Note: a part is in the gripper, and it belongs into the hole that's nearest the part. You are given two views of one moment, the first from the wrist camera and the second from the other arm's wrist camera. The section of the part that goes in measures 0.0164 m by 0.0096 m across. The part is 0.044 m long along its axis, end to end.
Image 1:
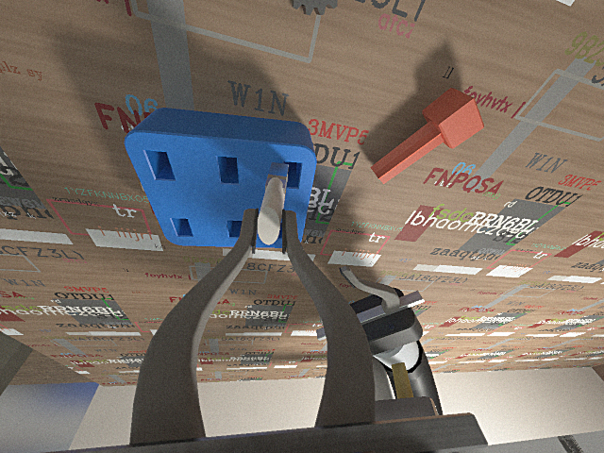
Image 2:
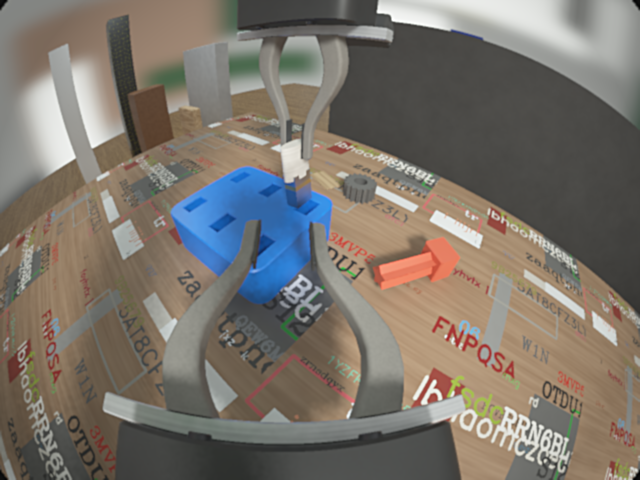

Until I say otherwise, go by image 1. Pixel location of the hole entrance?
(291, 175)
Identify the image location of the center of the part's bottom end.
(279, 175)
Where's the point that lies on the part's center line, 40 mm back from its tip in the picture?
(269, 221)
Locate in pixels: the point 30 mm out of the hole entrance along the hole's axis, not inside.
(293, 208)
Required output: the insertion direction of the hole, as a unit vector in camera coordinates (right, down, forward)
[-0.07, -0.71, 0.70]
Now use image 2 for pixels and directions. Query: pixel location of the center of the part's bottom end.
(299, 201)
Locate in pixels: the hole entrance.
(307, 206)
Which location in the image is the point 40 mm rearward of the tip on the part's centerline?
(294, 149)
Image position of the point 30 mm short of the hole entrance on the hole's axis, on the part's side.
(308, 168)
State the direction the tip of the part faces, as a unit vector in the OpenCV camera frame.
[0.04, 0.76, 0.65]
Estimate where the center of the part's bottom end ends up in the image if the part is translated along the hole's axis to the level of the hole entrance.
(299, 202)
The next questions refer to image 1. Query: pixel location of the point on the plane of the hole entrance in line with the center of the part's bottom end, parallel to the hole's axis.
(279, 174)
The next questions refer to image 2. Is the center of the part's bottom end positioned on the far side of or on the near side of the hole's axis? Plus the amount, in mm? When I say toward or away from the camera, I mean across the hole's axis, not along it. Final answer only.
Far side, 4.3 mm
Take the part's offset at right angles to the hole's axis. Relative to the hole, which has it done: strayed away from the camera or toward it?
away
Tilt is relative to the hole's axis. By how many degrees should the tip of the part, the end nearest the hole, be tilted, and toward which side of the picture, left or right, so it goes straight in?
5° to the left
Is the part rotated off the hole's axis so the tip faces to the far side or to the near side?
Near side
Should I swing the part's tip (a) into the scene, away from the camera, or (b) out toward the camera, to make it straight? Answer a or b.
a
